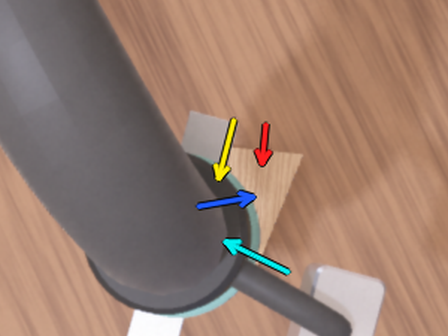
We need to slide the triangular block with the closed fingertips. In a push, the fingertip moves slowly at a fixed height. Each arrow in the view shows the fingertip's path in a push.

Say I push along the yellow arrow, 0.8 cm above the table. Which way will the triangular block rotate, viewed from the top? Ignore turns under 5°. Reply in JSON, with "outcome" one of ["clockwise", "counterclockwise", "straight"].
{"outcome": "counterclockwise"}

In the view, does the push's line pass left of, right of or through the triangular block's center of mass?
Left of it

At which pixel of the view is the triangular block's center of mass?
[258, 195]

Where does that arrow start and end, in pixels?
From [233, 120] to [218, 178]
